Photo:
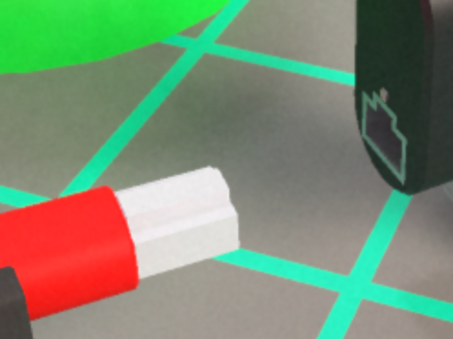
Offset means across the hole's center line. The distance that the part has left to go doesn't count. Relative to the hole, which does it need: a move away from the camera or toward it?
away

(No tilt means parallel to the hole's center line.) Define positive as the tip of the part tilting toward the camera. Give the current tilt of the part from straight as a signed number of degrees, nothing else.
3

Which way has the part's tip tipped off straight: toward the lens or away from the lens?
Toward the lens, by 3°.

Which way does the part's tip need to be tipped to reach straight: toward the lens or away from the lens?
Away from the lens, by 3°.

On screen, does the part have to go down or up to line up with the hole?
Up

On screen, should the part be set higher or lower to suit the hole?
higher

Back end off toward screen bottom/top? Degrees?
Toward screen top, 2°

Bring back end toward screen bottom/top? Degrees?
Toward screen bottom, 2°
